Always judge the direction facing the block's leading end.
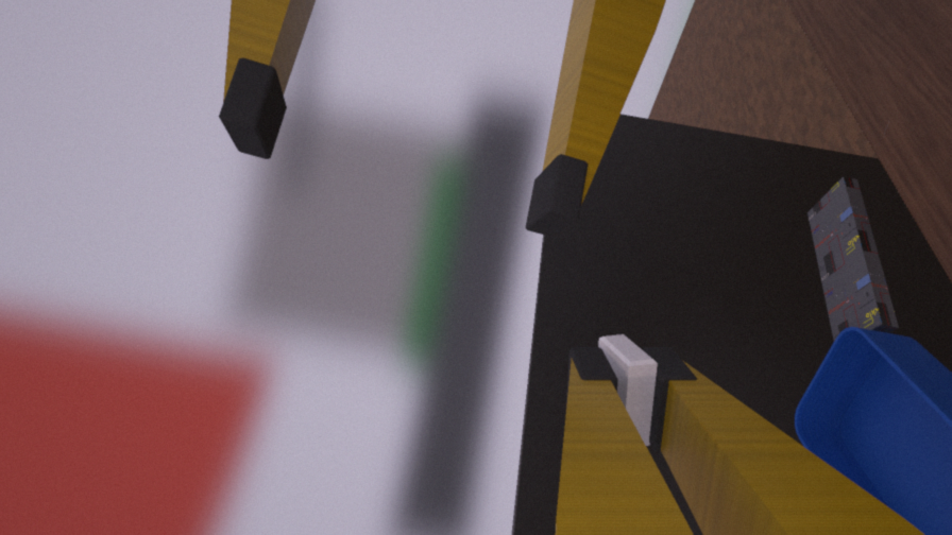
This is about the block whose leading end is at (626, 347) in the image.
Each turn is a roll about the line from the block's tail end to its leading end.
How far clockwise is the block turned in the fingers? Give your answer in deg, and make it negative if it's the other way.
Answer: -12
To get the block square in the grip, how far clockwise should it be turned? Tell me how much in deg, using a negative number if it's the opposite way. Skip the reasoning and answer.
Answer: 12
